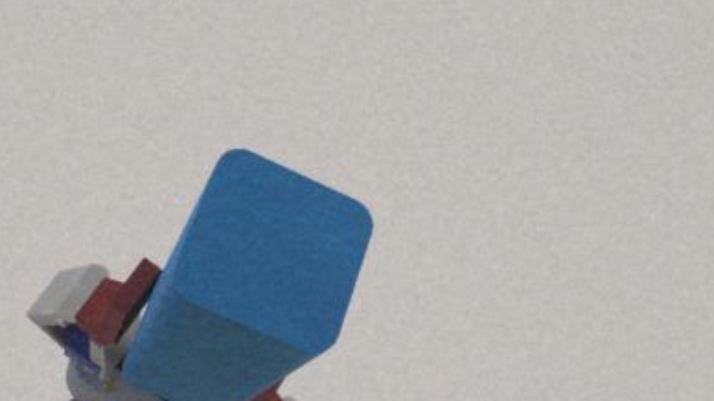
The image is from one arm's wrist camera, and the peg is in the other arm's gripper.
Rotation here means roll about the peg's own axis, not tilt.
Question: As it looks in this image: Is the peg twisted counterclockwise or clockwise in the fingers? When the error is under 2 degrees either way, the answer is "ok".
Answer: counterclockwise

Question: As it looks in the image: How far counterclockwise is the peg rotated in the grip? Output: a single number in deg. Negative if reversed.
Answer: +13

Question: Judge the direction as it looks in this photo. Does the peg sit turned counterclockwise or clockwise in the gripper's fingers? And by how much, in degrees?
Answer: counterclockwise, 13 degrees
